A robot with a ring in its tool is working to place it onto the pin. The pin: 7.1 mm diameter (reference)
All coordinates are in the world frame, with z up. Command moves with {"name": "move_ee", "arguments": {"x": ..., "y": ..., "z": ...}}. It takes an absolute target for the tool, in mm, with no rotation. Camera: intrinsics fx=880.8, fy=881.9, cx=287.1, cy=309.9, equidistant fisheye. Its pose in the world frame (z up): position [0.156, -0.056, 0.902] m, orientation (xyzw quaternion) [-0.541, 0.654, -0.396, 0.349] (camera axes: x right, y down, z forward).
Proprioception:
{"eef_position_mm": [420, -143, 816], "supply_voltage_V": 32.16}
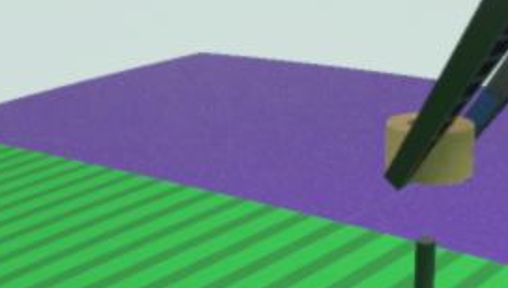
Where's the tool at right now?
[420, -143, 816]
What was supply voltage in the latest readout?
32.16 V
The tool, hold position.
{"name": "move_ee", "arguments": {"x": 420, "y": -143, "z": 816}}
